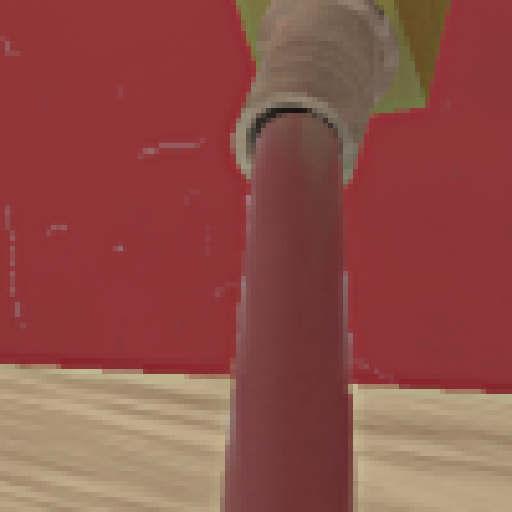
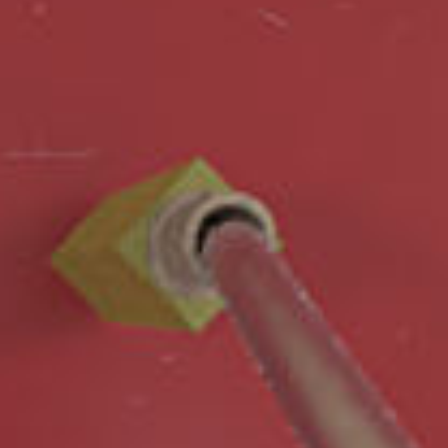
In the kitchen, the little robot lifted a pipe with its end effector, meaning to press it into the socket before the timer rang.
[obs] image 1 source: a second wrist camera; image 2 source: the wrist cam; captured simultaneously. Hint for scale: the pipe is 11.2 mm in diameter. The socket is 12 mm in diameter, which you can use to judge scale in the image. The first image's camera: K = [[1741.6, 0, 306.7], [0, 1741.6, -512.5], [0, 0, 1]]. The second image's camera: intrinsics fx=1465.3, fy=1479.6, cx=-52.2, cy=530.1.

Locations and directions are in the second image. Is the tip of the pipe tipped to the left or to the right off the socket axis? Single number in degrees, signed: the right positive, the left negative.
+3
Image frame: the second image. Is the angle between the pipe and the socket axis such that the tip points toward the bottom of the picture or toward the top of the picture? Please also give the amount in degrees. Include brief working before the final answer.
Tip at [234, 253]
50 mm back along its center line: [297, 353]
If it were straight, that would be at [322, 243]
The difference has a component of 110.0 px toward the bottom of the picture
At about 7.47 px/mm, that's 110.0 / 7.47 = 14.7 mm
Its tail end leans asin(14.7 / 50) = 17° that way, so its tip points toward the top of the picture
Answer: 17° up
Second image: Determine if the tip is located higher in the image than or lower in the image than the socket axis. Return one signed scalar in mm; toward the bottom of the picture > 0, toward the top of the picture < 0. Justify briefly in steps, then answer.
Tip at [234, 253], socket at [230, 241]
Gap along the axis ≈ 3.9 mm
Pushed straight in, it lands at [228, 254]
Its miss has a component of 13.1 px toward the bottom of the picture
Scale that way ≈ 5.99 px/mm
Offset = 13.1 / 5.99 = 2.2 mm
Answer: +2.2
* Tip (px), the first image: [297, 155]
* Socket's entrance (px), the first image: [294, 149]
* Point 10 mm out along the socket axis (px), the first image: [278, 197]
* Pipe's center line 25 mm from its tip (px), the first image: [295, 239]
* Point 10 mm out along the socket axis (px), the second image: [244, 238]
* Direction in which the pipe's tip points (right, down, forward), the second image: [0.00, -0.44, 0.90]
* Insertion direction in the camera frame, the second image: [-0.05, -0.16, 0.99]
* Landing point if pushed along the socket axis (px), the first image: [303, 137]
